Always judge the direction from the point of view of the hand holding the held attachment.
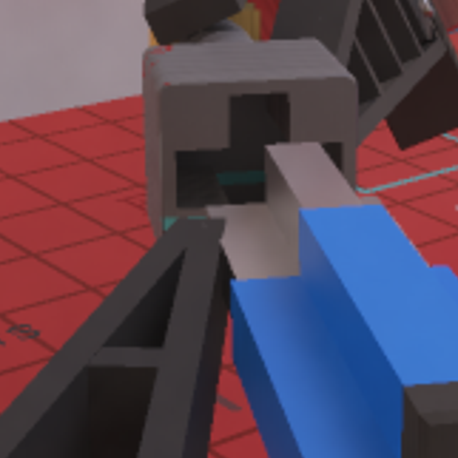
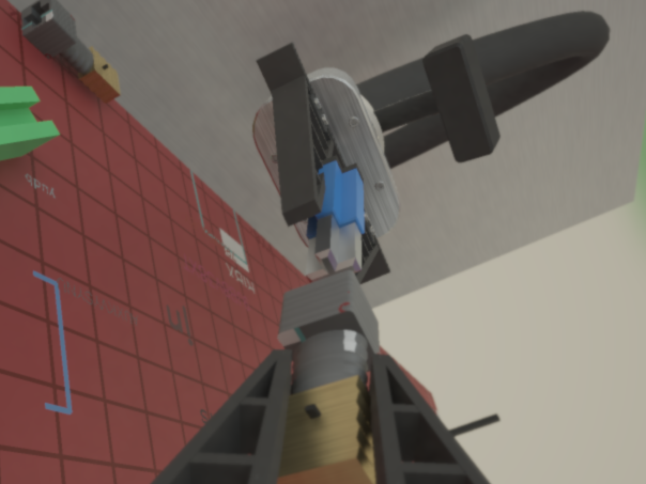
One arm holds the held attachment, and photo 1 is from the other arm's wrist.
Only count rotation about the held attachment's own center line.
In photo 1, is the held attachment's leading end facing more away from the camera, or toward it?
toward

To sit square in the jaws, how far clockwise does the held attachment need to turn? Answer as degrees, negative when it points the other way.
+26

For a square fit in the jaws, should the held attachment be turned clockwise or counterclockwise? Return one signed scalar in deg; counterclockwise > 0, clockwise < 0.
-26
